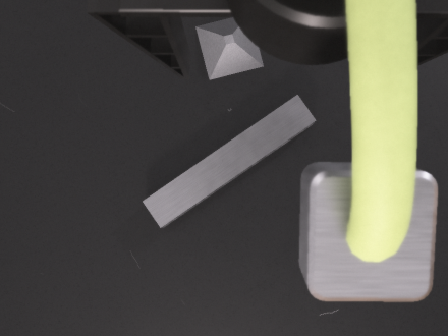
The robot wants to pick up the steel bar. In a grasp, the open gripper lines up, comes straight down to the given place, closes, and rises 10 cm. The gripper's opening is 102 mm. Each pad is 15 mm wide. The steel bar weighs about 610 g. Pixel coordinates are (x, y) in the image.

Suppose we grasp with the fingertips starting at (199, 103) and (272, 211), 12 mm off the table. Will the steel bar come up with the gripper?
Yes.
